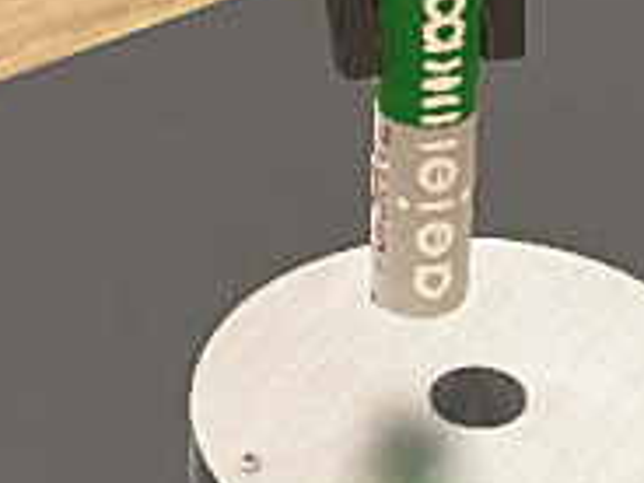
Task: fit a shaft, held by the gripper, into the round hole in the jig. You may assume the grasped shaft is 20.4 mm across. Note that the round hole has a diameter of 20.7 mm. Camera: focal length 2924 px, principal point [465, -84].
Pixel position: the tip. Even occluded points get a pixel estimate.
[418, 288]
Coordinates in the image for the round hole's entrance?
[478, 397]
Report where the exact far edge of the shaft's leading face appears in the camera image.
[420, 259]
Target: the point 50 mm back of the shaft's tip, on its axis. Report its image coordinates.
[427, 84]
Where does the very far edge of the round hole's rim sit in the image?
[479, 366]
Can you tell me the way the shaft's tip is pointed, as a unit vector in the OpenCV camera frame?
[-0.04, 0.87, 0.49]
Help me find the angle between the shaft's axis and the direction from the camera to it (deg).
54°
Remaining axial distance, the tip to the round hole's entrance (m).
0.0197 m
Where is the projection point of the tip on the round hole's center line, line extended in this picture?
[482, 320]
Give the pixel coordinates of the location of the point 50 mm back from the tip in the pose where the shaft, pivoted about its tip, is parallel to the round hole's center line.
[427, 84]
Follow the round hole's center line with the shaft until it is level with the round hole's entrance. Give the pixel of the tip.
[415, 365]
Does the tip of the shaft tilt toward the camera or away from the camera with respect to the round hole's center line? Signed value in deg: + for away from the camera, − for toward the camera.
0
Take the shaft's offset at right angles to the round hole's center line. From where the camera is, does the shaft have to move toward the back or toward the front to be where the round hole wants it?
front
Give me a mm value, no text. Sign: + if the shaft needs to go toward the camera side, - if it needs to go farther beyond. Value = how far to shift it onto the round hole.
9.7
